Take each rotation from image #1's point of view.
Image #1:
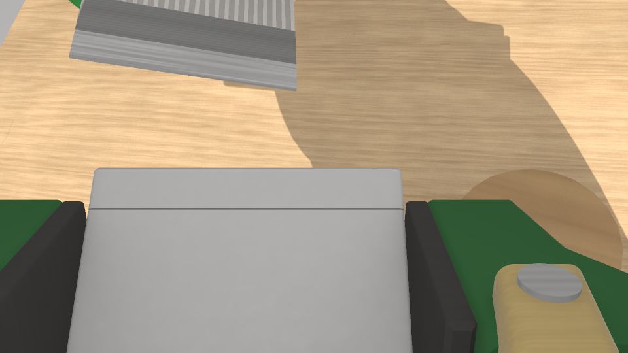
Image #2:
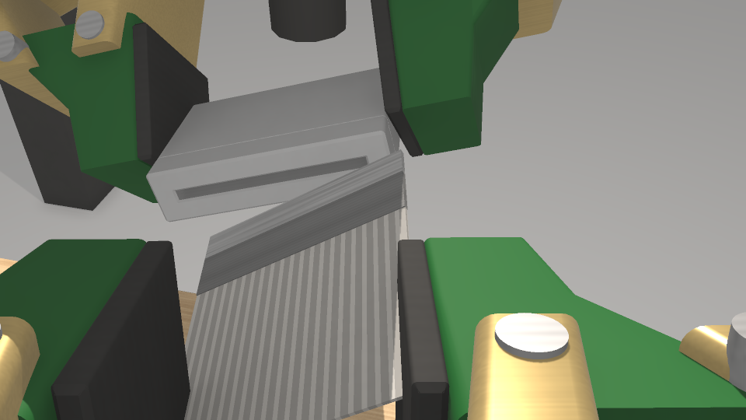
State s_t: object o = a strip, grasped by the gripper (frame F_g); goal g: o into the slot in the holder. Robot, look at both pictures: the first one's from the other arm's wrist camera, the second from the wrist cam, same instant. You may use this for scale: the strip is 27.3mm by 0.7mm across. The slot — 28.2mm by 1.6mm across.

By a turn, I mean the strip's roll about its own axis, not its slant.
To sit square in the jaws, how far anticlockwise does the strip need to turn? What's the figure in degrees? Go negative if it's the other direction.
29
